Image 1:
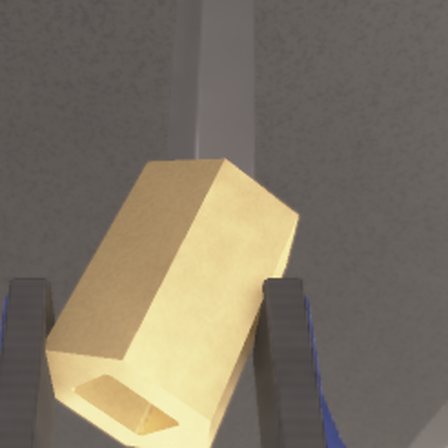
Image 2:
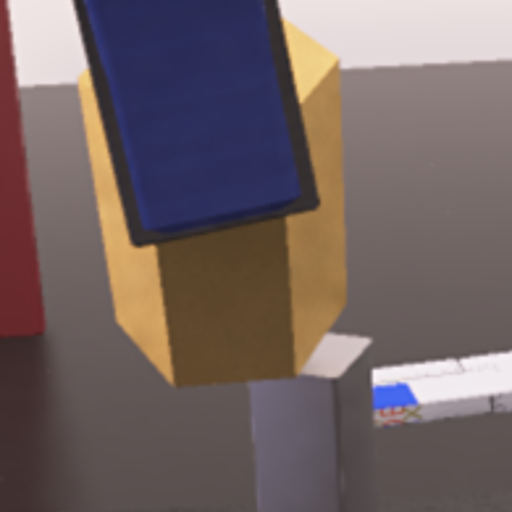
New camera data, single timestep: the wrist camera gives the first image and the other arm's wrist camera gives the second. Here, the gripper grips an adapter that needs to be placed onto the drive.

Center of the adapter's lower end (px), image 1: (218, 213)
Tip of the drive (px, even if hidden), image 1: (206, 218)
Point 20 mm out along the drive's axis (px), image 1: (203, 318)
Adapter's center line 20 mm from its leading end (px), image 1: (171, 310)
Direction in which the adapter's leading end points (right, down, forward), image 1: [0.41, -0.74, 0.54]
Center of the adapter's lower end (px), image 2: (232, 313)
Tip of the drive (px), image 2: (310, 352)
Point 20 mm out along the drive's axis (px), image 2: (301, 204)
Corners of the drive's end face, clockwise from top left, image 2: (244, 366), (285, 328), (373, 338), (337, 378)
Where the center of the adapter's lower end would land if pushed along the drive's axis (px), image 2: (235, 352)
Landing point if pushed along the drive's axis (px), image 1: (219, 187)
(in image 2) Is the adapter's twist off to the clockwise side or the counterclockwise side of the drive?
clockwise
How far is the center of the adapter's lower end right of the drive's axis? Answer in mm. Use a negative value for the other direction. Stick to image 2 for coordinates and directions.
-9.7
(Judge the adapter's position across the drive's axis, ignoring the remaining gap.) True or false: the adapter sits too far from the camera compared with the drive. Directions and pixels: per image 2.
True
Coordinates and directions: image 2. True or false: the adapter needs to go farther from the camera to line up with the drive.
False
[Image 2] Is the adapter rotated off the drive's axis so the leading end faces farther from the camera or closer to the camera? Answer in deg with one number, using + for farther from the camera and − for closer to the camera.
20
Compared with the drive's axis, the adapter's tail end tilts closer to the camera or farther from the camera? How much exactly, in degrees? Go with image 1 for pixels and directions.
2° closer
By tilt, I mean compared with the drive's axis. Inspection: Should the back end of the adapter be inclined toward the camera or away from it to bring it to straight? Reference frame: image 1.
The back end should be inclined 2° away from the camera.
